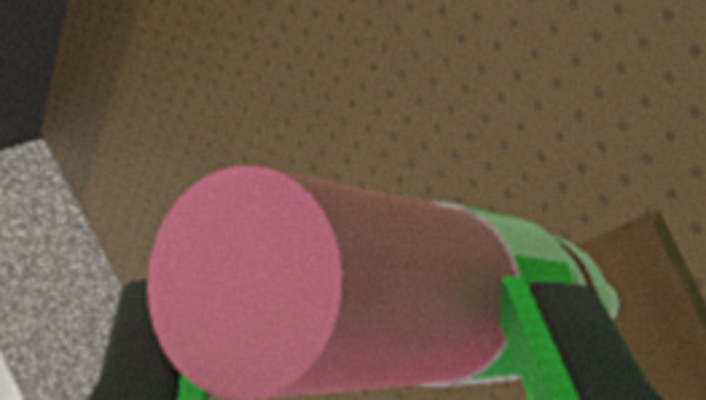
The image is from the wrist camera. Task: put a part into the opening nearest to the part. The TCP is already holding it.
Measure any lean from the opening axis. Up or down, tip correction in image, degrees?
Up 5°
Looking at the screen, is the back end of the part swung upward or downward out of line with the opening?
upward
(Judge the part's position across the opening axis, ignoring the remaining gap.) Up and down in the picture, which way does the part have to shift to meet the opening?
Down
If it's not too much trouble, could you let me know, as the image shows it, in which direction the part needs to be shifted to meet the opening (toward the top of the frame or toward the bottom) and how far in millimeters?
Toward the bottom of the frame, 1 mm
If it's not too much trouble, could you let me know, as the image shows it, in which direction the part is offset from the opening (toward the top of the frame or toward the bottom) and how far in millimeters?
Toward the top of the frame, 1 mm
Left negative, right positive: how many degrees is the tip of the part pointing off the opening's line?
17°
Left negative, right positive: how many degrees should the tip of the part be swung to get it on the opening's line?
-17°
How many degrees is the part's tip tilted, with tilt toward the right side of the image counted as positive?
17°
